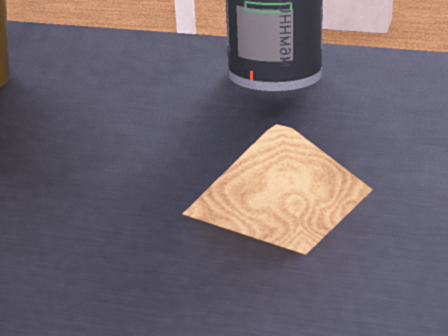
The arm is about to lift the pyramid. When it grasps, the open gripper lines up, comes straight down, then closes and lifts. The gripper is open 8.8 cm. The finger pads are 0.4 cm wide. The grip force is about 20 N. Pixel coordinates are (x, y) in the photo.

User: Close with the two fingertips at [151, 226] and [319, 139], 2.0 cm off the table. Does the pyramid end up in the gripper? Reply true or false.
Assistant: false
